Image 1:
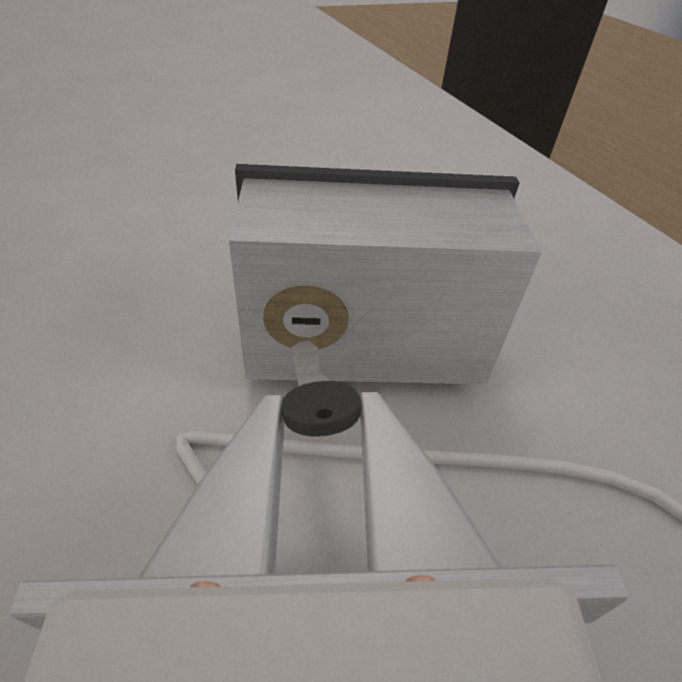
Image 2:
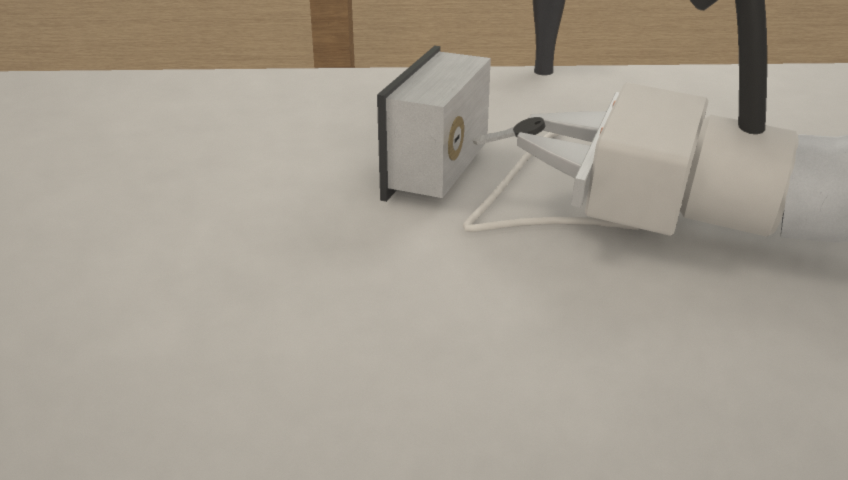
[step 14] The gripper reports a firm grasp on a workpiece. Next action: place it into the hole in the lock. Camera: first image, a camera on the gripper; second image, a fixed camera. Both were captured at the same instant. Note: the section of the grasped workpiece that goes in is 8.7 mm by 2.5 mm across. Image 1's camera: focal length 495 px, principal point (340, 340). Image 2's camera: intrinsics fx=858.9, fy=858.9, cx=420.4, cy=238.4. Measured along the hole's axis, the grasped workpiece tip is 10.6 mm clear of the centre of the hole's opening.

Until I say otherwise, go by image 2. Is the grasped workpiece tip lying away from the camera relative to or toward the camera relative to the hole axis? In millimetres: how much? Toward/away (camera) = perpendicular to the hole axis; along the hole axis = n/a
0.0 mm

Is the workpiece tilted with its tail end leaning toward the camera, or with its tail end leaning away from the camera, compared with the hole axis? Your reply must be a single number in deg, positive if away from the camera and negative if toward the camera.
-2

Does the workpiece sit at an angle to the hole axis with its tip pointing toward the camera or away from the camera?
away

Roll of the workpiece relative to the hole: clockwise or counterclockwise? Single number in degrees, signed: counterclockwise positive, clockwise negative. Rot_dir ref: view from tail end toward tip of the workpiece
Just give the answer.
5

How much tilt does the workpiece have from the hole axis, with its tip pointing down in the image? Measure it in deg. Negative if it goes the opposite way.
22
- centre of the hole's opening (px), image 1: (306, 321)
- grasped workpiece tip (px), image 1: (305, 344)
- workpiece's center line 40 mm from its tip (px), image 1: (324, 417)
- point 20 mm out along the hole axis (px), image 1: (304, 367)
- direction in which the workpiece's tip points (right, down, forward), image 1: [-0.18, -0.42, 0.89]
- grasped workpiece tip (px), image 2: (473, 141)
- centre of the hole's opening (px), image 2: (457, 138)
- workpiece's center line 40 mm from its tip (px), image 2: (536, 125)
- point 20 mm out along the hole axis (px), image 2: (488, 143)
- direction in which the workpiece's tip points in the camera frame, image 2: [-0.91, 0.19, 0.36]
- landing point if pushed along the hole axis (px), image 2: (457, 138)
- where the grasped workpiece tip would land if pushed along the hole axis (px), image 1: (306, 321)
